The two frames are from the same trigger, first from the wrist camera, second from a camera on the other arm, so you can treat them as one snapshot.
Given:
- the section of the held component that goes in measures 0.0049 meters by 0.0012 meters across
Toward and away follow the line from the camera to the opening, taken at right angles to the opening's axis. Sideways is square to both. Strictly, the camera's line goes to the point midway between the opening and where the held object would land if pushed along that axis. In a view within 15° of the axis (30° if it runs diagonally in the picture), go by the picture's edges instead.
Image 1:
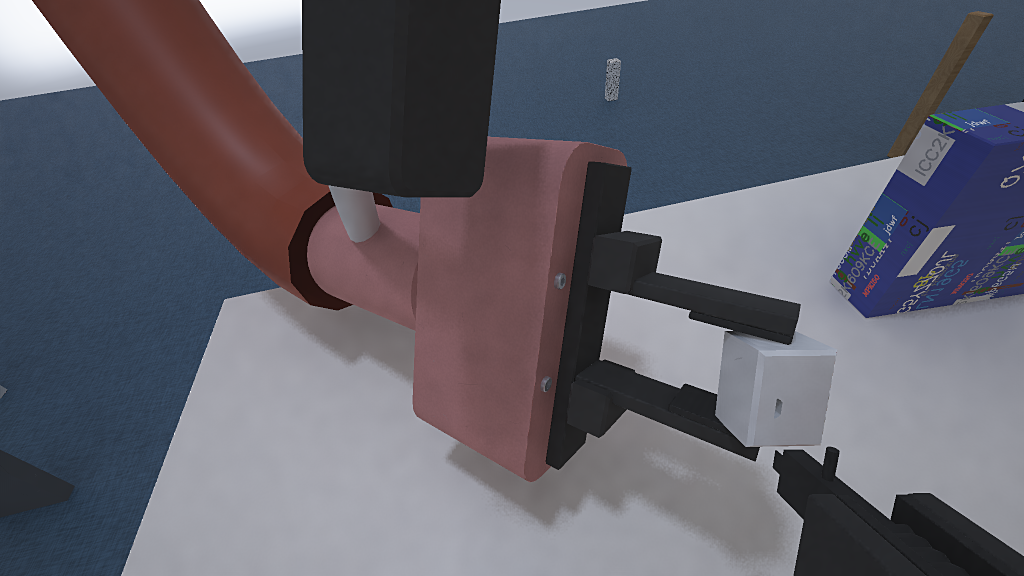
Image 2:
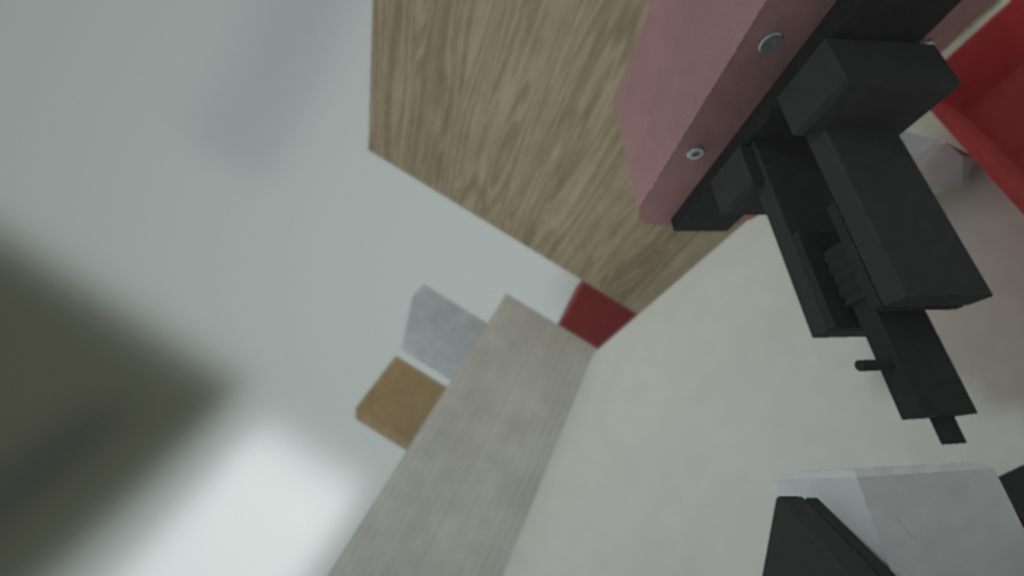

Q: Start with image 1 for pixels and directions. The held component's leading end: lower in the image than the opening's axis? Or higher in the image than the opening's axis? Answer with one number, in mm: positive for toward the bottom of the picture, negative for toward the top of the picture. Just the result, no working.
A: +9
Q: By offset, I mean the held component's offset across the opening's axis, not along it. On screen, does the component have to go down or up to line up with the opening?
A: Up
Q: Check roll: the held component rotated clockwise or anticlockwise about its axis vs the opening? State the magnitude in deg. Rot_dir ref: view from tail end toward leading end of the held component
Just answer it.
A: Clockwise, 1°
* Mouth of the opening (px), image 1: [778, 408]
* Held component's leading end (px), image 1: [776, 458]
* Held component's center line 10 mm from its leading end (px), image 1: [806, 486]
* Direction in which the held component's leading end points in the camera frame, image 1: [-0.04, -0.20, 0.98]
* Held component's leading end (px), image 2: [952, 444]
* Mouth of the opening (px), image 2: [898, 466]
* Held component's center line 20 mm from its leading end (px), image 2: [901, 336]
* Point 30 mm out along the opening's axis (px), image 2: [833, 307]
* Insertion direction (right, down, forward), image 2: [0.06, 0.90, -0.42]
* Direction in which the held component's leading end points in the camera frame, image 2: [0.06, 0.90, -0.42]
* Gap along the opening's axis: 3 mm
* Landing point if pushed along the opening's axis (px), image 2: [960, 462]
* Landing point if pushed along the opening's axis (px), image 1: [768, 451]
